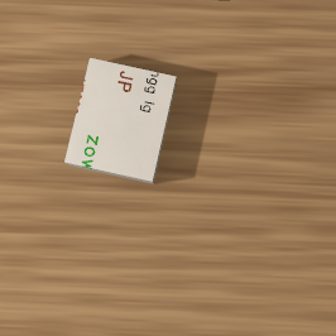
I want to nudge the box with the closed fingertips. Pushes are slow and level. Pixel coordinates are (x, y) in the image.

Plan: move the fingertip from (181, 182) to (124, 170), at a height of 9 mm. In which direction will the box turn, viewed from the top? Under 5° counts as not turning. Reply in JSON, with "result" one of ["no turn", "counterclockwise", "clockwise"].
{"result": "clockwise"}
